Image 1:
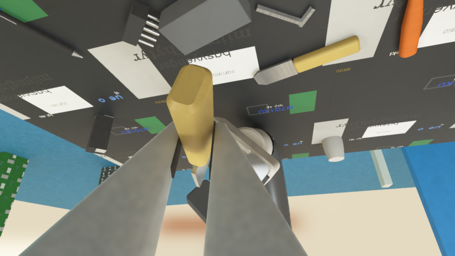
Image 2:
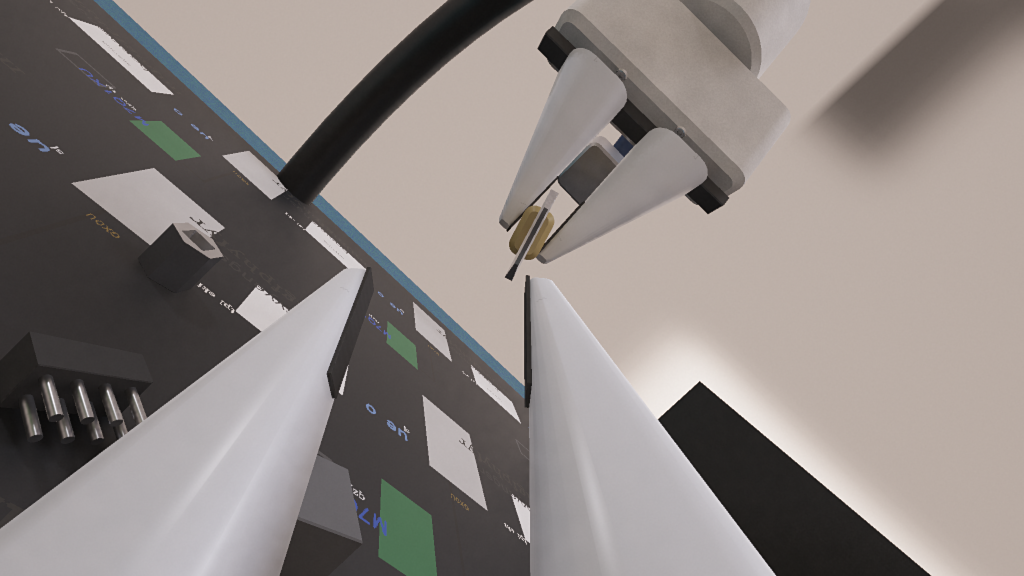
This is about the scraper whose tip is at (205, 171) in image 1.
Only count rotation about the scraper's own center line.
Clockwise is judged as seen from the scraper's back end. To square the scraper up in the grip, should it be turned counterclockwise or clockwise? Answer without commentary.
counterclockwise
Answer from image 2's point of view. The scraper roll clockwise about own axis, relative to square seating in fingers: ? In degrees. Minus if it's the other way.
-15
